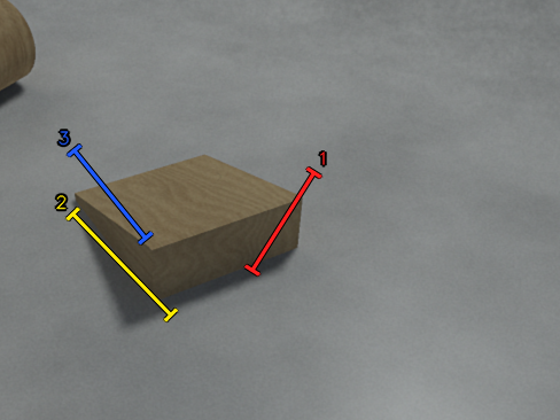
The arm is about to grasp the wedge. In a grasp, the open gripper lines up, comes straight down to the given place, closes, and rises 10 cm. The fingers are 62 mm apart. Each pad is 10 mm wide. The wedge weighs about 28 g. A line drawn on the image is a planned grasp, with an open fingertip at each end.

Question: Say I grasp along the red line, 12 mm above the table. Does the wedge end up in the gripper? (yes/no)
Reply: no
